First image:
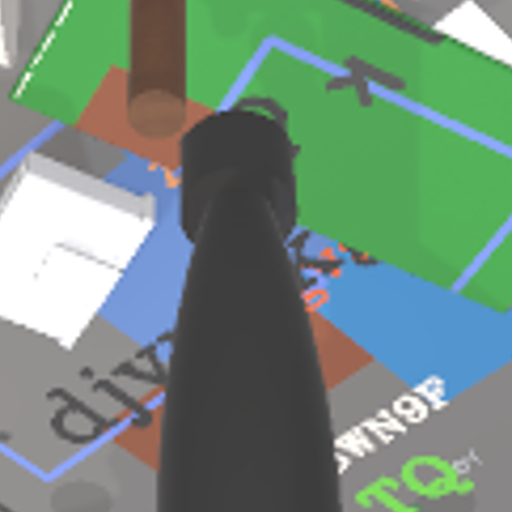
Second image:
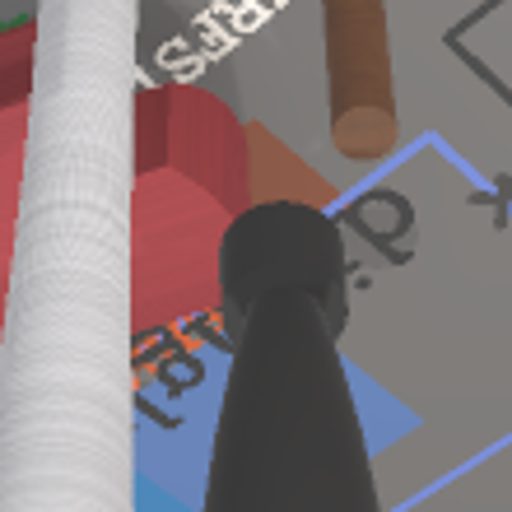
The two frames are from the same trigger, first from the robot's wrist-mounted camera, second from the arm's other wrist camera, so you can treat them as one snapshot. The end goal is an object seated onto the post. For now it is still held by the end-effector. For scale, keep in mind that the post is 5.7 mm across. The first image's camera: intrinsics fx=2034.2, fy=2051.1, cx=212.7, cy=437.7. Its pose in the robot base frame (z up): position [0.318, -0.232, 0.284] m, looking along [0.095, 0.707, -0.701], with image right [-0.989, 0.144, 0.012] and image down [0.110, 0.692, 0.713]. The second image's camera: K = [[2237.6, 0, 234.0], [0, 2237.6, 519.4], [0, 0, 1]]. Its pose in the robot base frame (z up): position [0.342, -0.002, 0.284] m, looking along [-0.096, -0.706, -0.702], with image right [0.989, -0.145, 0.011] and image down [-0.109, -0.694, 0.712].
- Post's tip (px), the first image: x=156, y=114
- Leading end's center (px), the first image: x=236, y=154
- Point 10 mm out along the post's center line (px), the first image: x=155, y=180
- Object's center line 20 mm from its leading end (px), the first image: x=241, y=303
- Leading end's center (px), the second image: x=281, y=248
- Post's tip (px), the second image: x=364, y=134
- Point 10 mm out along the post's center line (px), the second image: x=370, y=205
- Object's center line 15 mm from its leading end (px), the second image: x=286, y=367
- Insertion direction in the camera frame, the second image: [-0.01, -0.71, 0.70]
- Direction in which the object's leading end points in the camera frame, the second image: [-0.01, -0.71, 0.70]
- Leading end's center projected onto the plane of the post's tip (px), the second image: x=278, y=169
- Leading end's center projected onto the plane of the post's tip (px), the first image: x=233, y=82
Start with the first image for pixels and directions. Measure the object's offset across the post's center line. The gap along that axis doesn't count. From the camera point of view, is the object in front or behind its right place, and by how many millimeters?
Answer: In front, 3.7 mm
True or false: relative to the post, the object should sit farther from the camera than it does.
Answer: True
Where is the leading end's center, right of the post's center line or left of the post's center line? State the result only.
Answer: Right
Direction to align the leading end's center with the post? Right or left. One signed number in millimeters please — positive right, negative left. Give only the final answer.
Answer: -7.4
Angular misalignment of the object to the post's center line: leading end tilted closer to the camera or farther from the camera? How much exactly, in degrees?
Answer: 0°
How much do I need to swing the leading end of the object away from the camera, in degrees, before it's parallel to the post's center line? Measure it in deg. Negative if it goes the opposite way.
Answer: 0
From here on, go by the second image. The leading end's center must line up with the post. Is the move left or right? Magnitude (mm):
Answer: 7.6 mm right
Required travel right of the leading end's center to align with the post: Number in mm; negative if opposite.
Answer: 7.6
